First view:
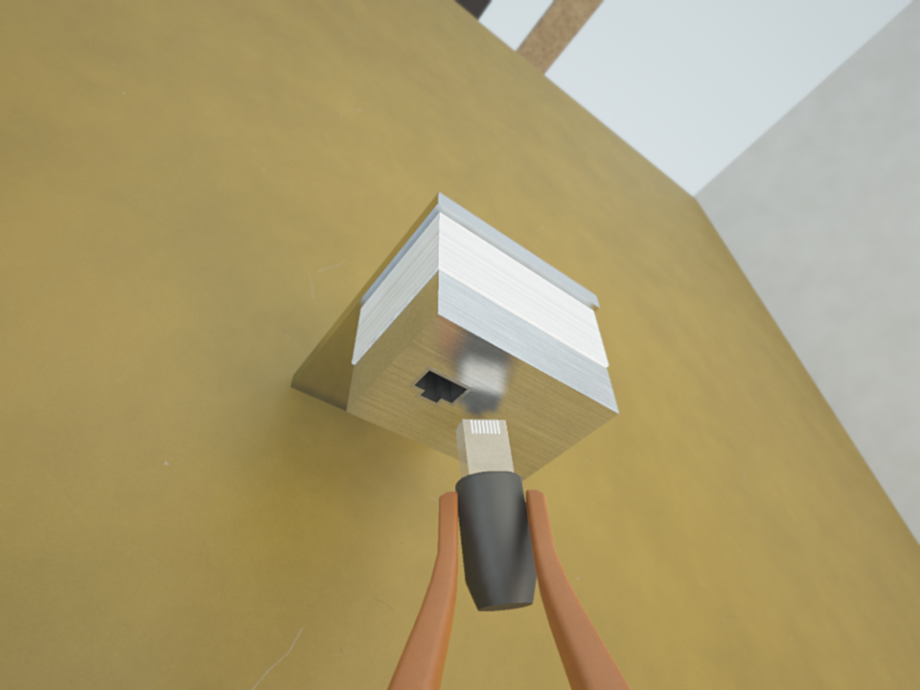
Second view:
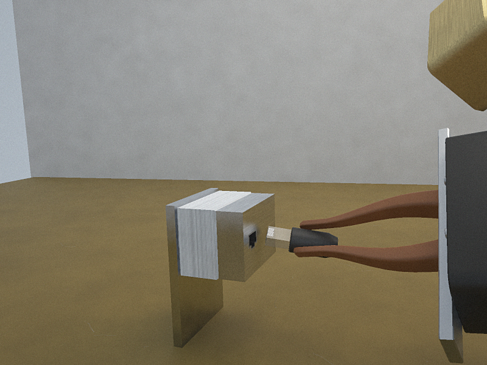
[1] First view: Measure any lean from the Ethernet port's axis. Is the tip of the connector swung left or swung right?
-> It's swung left.

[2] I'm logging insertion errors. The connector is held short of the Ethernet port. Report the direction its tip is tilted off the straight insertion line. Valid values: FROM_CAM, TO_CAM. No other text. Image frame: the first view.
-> TO_CAM

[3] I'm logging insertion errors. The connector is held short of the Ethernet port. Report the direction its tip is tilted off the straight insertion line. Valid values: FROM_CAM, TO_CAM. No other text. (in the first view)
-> TO_CAM

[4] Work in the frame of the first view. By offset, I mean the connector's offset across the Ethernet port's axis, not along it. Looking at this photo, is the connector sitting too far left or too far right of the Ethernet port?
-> It's sitting too far right.

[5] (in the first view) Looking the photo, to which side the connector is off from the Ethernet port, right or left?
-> Right

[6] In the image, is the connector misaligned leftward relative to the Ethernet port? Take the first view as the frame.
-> No

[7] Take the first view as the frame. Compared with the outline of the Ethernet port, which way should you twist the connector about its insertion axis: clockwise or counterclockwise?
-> Twist it clockwise.

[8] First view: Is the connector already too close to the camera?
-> No

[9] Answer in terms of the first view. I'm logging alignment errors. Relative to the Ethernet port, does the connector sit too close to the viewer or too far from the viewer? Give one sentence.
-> It sits too far from the viewer.

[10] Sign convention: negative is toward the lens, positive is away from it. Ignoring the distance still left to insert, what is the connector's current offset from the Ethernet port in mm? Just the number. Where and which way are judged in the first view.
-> 9.8
